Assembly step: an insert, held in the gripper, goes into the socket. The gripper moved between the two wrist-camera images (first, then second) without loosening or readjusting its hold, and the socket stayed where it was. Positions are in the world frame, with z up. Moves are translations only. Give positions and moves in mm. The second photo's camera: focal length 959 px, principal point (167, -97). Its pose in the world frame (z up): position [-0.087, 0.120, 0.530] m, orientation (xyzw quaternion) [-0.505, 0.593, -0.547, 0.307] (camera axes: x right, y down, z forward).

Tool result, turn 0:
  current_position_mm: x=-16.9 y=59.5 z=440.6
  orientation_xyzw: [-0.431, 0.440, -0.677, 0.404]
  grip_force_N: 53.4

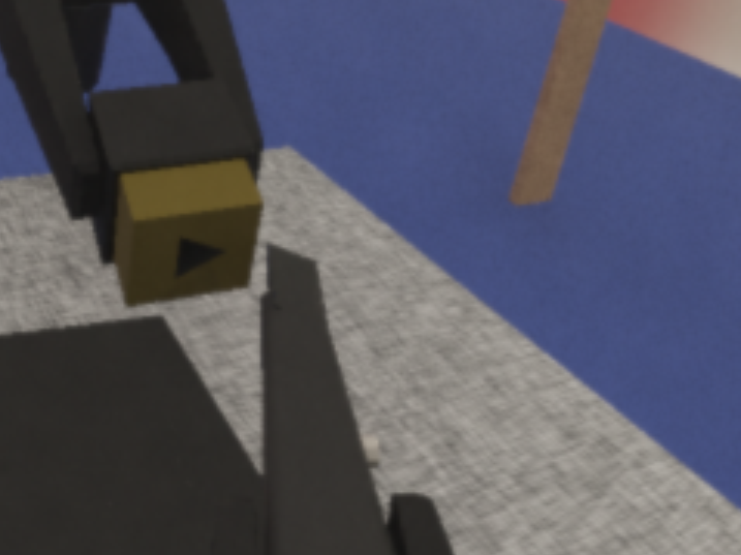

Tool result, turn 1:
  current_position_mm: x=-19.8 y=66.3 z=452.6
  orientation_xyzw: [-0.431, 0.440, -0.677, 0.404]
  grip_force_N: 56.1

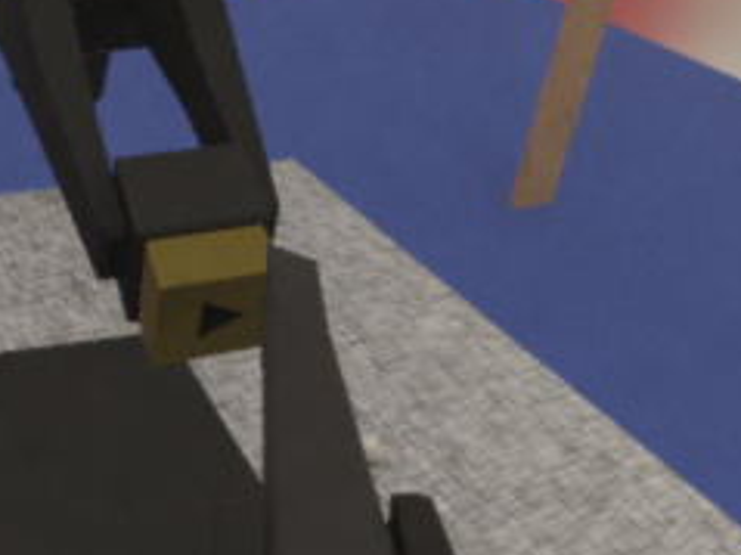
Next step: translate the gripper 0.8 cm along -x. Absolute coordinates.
x=-27.8 y=66.3 z=452.6
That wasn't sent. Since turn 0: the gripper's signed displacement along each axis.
x=-2.9 y=6.8 z=12.0
